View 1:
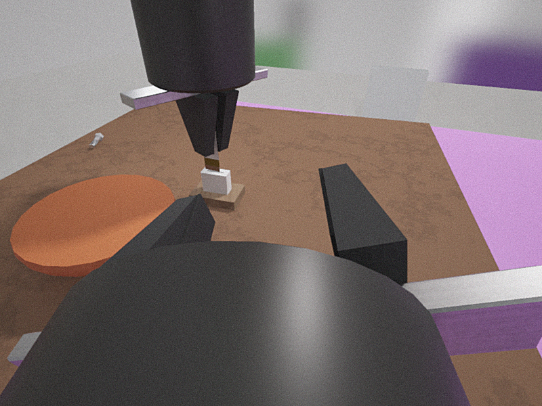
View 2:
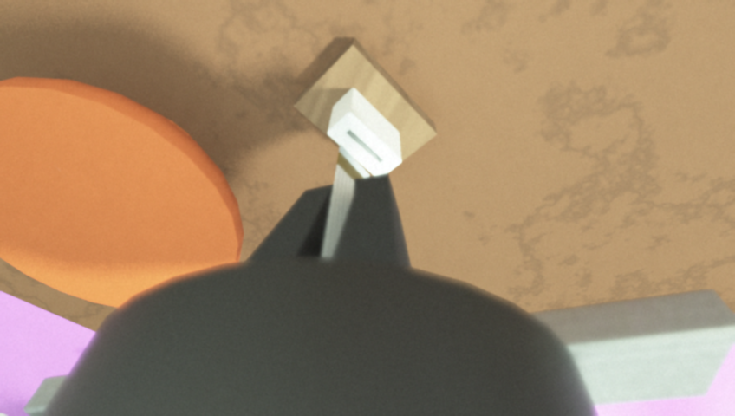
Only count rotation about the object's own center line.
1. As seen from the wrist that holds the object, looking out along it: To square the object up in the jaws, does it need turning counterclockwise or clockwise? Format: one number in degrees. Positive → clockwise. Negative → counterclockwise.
23
